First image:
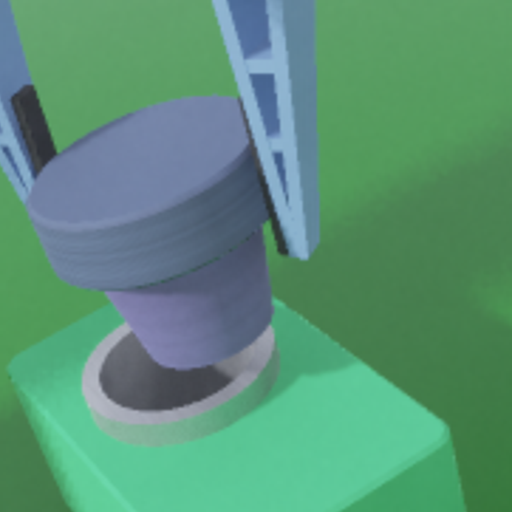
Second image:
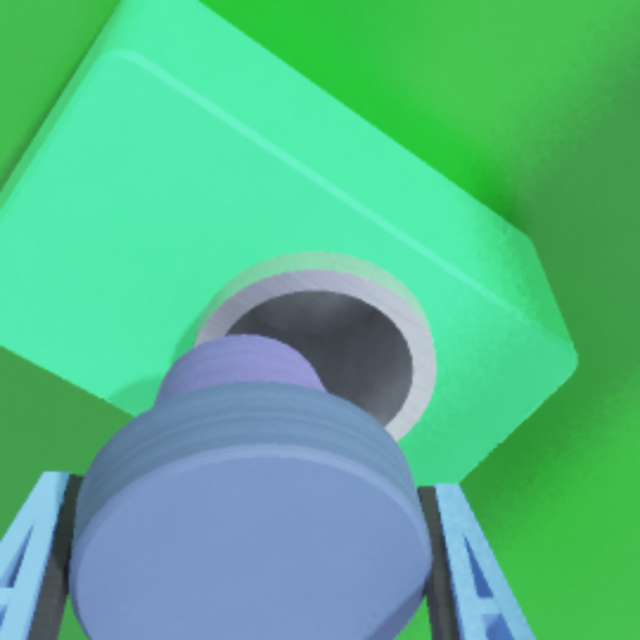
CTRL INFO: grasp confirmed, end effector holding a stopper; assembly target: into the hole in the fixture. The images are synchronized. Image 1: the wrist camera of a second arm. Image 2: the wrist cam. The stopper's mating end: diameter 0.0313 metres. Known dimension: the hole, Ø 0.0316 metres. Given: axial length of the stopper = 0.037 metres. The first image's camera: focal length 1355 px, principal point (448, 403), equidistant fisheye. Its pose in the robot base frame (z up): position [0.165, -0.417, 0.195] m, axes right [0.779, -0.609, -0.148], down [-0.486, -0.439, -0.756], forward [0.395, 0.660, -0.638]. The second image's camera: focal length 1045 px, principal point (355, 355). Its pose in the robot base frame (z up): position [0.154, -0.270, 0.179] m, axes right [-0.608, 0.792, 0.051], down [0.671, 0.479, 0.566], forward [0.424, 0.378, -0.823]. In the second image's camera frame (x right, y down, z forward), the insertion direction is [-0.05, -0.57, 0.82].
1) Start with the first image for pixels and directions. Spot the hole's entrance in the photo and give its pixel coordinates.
(176, 357)

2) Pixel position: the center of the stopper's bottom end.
(210, 327)

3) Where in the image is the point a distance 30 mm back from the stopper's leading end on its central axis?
(155, 189)

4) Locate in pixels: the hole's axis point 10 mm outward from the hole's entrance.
(162, 316)

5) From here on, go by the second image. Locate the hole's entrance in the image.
(314, 375)

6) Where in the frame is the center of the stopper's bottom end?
(240, 403)

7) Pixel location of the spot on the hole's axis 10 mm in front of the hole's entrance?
(315, 414)

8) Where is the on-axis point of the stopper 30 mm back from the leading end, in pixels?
(251, 547)

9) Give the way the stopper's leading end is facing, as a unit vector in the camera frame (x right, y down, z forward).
[-0.14, -0.57, 0.81]

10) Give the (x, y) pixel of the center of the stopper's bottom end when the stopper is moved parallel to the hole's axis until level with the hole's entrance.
(242, 365)

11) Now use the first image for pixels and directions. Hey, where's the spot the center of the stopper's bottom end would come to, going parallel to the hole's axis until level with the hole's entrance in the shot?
(223, 367)

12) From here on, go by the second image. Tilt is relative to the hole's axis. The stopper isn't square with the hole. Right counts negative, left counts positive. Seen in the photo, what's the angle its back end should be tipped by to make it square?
5.0°

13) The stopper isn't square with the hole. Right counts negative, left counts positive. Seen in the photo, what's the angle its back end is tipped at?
-5.0°

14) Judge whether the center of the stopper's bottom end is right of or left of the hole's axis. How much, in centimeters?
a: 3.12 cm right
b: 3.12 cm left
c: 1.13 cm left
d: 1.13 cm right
c

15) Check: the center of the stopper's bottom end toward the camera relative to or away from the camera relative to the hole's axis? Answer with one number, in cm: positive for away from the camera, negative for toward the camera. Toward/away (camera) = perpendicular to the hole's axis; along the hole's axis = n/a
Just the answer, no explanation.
-0.17

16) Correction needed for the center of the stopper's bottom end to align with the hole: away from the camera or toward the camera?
away
